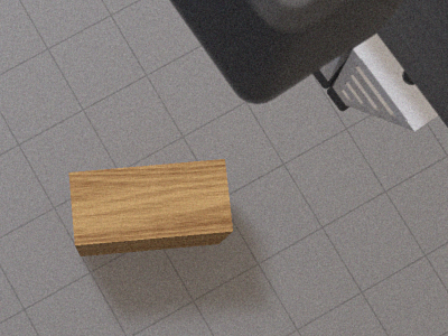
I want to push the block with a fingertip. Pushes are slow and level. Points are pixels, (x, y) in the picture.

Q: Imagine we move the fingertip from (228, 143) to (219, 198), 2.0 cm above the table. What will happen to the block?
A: It slides, and turns clockwise by about 25° (seen from above).
